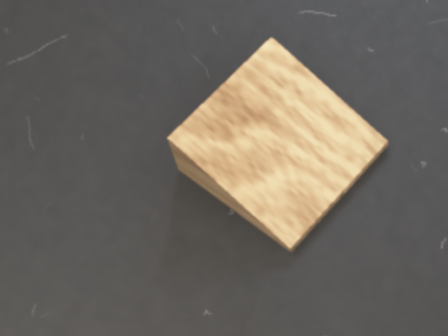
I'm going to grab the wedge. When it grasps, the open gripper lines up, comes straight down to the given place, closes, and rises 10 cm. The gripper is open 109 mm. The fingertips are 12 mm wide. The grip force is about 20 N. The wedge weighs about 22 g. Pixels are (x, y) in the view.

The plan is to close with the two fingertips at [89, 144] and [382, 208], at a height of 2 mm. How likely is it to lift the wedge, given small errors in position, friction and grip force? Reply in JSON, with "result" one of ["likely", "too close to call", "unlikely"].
{"result": "too close to call"}
